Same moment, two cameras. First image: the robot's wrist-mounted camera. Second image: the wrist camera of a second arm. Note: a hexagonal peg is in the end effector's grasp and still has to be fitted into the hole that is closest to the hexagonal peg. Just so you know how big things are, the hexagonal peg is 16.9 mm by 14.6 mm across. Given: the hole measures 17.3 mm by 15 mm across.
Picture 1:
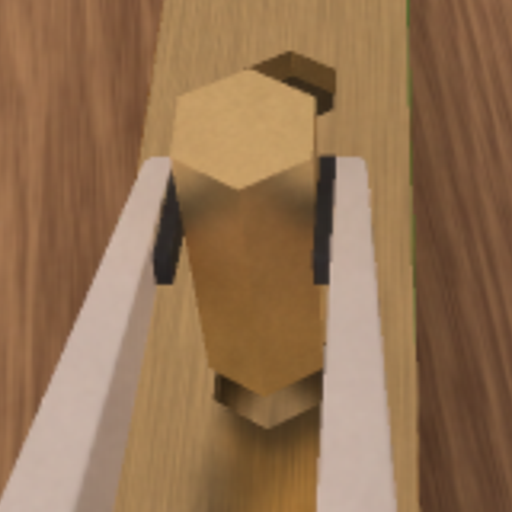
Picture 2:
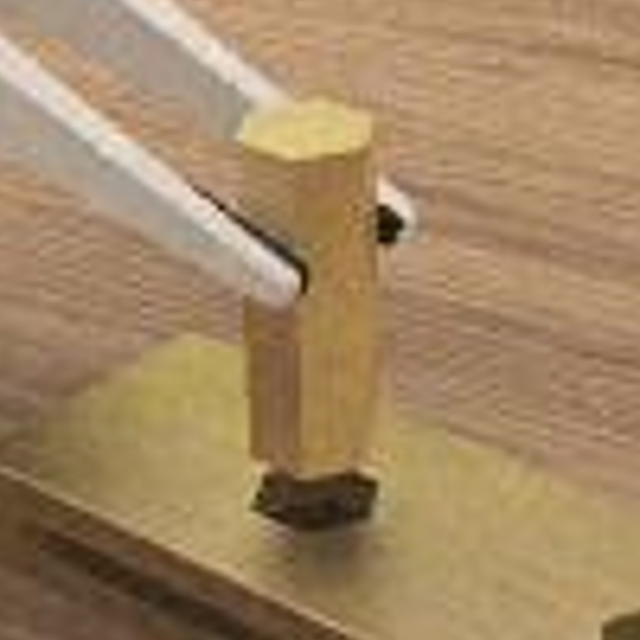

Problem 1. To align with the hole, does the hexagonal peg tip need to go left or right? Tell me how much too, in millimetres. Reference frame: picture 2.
0 mm

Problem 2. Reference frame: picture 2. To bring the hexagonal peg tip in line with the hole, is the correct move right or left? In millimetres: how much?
0 mm

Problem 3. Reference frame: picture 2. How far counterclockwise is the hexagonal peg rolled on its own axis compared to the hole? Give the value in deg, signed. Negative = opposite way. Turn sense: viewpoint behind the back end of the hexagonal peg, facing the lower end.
0
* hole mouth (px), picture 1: (271, 371)
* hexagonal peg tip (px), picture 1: (267, 339)
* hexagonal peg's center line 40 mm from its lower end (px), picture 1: (245, 138)
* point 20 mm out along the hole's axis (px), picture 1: (261, 287)
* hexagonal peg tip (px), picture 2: (315, 443)
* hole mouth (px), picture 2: (316, 495)
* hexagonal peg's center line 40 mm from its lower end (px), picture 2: (306, 144)
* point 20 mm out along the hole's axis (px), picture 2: (312, 357)
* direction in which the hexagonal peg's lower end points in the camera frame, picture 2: [-0.01, 0.85, 0.53]
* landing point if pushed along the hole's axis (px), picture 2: (317, 496)
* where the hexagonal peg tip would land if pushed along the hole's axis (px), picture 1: (271, 370)

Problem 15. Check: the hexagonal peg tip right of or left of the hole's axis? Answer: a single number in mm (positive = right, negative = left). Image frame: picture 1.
0
